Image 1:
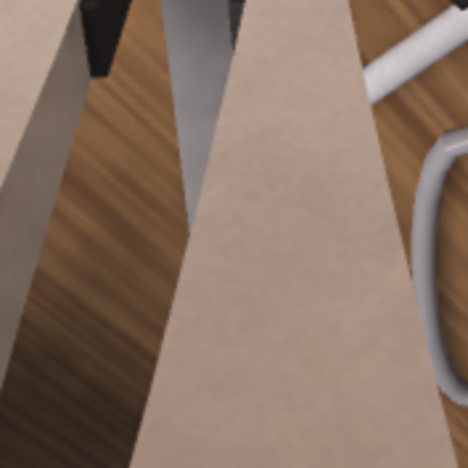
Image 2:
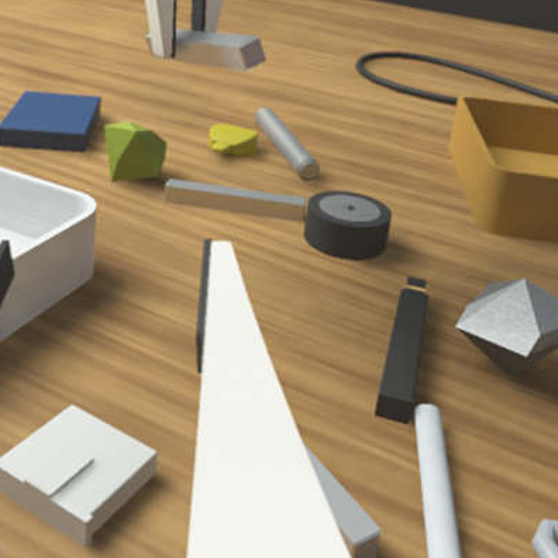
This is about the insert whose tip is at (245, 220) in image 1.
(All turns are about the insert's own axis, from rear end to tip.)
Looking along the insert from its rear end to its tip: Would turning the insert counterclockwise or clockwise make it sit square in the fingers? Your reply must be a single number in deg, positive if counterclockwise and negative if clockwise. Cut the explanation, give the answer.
+25

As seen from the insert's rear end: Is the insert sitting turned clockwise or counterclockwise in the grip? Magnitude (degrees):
clockwise, 25°

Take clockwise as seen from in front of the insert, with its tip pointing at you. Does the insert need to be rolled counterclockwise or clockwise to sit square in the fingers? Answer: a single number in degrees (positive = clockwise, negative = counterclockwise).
+25

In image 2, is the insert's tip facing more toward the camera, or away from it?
toward

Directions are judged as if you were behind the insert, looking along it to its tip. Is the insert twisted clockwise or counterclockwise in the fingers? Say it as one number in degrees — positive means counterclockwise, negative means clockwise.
-25
